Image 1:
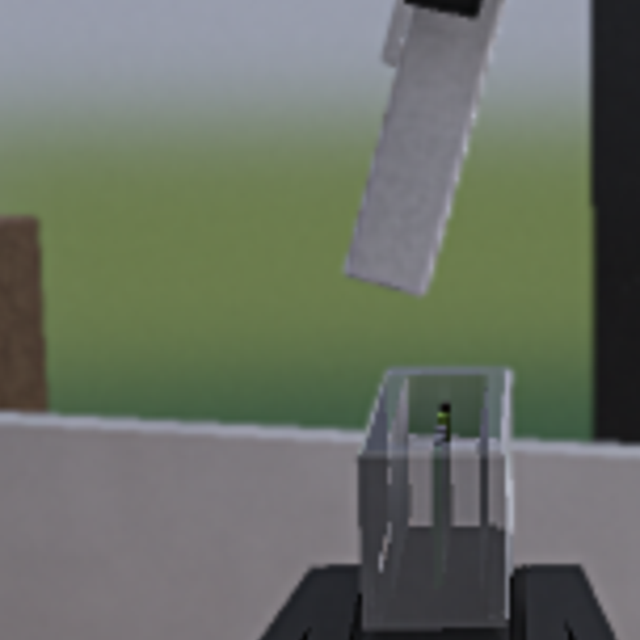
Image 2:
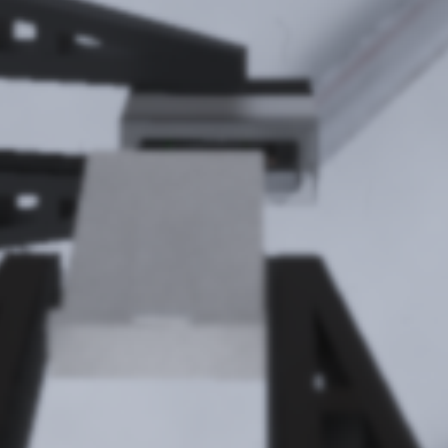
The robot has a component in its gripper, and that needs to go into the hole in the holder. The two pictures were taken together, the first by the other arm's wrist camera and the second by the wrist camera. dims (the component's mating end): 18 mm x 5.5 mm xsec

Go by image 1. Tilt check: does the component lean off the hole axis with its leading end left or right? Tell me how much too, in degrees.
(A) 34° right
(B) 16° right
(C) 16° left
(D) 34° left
C
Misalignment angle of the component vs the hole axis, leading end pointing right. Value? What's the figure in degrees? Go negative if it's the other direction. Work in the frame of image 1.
-16
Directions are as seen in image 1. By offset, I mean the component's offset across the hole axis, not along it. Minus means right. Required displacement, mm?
-3.0 mm
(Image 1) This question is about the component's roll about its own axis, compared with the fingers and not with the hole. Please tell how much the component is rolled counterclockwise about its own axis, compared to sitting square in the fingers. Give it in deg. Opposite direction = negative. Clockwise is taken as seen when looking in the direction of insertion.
0
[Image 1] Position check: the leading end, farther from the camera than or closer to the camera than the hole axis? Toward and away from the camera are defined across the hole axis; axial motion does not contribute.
closer
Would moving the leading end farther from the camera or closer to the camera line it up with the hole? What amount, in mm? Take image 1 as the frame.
4.0 mm farther
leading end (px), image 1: (394, 260)
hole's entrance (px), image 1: (440, 405)
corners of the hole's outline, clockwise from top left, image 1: (406, 373), (487, 373), (479, 442), (386, 443)
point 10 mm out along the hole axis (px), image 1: (437, 270)
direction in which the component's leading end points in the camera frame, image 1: [-0.27, 0.94, 0.21]
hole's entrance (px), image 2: (218, 165)
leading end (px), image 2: (176, 171)
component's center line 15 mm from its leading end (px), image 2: (169, 257)
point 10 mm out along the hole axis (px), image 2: (217, 192)
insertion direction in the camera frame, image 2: [-0.02, -0.21, 0.98]
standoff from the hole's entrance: 11.6 mm
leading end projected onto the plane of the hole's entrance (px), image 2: (181, 142)
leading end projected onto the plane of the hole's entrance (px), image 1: (398, 422)
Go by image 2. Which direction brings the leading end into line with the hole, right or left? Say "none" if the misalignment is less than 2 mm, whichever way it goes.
right
